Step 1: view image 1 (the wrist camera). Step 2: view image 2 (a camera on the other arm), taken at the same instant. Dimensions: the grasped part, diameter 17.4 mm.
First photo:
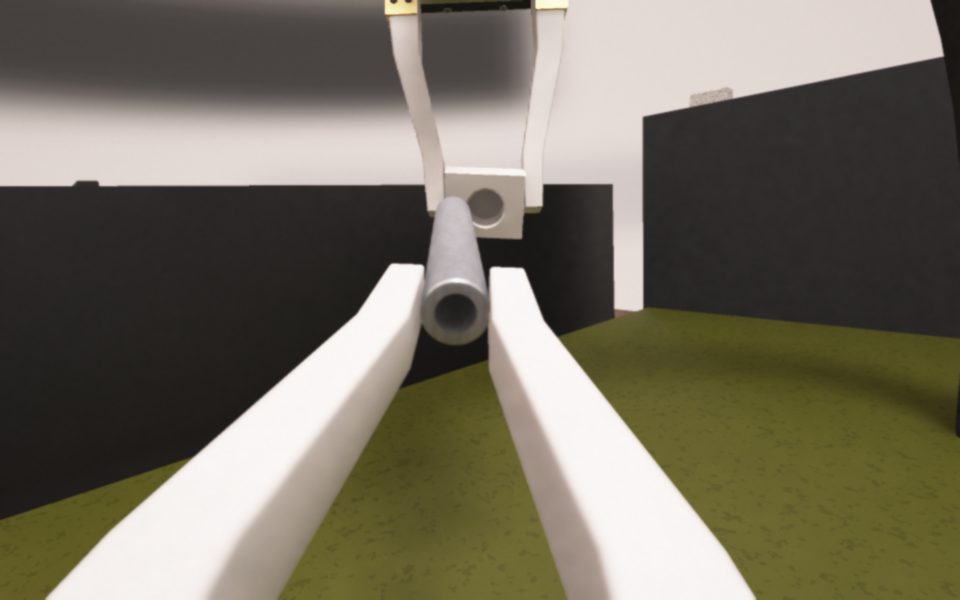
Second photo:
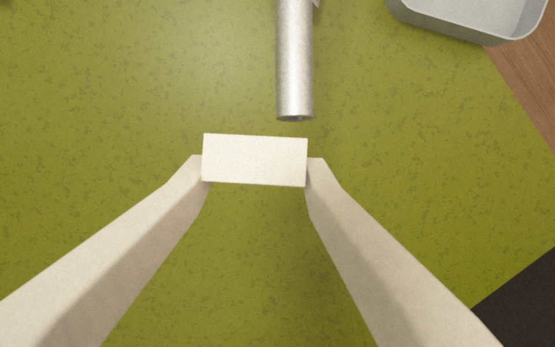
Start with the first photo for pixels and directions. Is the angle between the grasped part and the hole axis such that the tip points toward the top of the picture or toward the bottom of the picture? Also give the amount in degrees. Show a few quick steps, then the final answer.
Tip at (453, 214)
50 mm back along its center line: (453, 236)
If it were straight, that would be at (444, 243)
The difference has a component of 6.9 px toward the top of the picture
At about 2.39 px/mm, that's 6.9 / 2.39 = 2.9 mm
Its rear end leans asin(2.9 / 50) = 3° that way, so its tip points toward the bottom of the picture
So: 3° down

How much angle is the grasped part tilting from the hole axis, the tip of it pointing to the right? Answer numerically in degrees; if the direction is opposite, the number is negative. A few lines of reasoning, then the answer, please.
Tip at (453, 214)
50 mm back along its center line: (453, 236)
If it were straight, that would be at (444, 243)
The difference has a component of 8.8 px to the right
At about 2.47 px/mm, that's 8.8 / 2.47 = 3.6 mm
Its rear end leans asin(3.6 / 50) = 4° that way, so its tip points to the left
So: -4
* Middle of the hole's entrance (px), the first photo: (485, 208)
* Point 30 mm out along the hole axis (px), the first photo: (485, 223)
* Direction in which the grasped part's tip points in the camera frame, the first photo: [-0.06, -0.34, 0.94]
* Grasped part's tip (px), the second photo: (294, 118)
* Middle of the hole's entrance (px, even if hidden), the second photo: (258, 142)
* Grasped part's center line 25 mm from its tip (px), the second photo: (294, 64)
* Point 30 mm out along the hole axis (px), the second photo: (262, 78)
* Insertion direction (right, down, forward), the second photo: [-0.06, 1.00, -0.06]
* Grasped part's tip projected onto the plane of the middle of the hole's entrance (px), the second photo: (293, 144)
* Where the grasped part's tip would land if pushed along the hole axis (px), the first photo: (454, 208)

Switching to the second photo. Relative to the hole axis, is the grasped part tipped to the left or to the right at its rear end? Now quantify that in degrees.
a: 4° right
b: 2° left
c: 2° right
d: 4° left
d

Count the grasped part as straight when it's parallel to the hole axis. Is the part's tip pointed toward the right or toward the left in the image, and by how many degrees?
Toward the right, 4°
